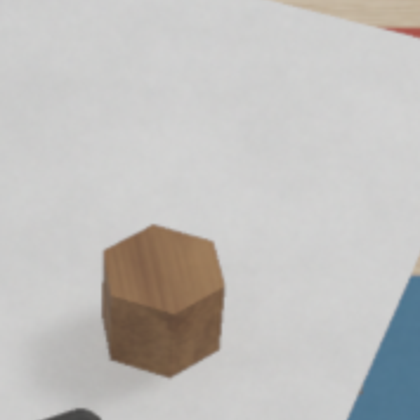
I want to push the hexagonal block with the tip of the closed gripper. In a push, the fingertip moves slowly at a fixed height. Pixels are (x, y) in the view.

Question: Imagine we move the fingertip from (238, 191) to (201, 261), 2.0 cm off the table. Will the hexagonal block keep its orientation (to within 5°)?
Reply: No.
